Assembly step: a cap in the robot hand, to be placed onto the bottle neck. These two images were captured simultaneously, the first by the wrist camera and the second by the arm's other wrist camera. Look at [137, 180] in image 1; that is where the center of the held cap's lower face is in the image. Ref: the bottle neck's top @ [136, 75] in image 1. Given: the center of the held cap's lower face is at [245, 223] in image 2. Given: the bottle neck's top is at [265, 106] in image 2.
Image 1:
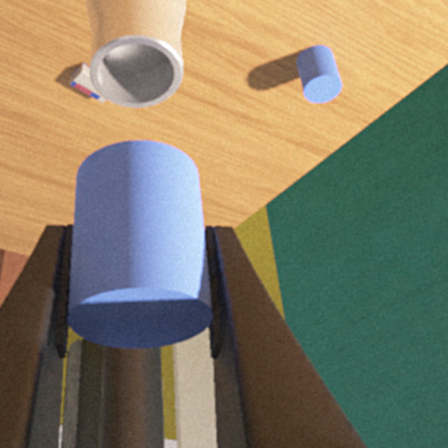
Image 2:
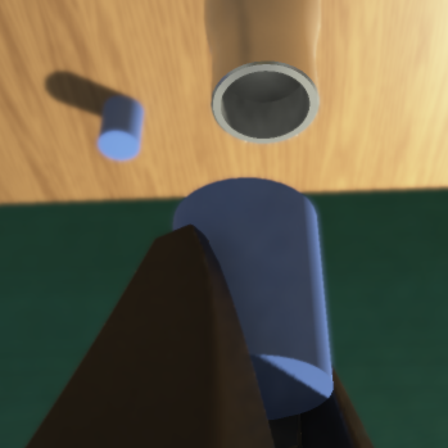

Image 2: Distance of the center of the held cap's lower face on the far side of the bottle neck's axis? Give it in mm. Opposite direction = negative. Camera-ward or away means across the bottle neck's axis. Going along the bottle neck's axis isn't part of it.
2.6

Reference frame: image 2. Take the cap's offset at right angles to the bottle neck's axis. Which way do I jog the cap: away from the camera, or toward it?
toward

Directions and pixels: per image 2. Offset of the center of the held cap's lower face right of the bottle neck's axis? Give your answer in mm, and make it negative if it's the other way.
-4.1

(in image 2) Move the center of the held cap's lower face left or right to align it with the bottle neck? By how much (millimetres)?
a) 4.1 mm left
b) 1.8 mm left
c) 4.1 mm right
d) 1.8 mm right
c
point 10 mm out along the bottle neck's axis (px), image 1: [136, 106]
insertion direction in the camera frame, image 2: [-0.01, -0.82, 0.57]
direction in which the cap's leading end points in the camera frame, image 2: [-0.02, -0.83, 0.56]
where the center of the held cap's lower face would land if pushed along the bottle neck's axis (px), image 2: [244, 117]
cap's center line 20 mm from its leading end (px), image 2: [247, 323]
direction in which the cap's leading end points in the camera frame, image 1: [-0.03, -0.82, 0.58]
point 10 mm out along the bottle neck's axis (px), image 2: [266, 143]
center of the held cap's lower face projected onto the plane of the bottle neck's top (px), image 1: [136, 91]
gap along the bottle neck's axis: 26.6 mm

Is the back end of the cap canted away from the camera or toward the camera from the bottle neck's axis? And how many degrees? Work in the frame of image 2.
away, 1°

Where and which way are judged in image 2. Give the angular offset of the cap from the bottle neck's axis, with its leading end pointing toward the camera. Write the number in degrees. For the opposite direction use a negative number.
1
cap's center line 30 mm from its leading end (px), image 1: [140, 313]

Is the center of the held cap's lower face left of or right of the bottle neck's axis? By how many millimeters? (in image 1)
right, 0.1 mm
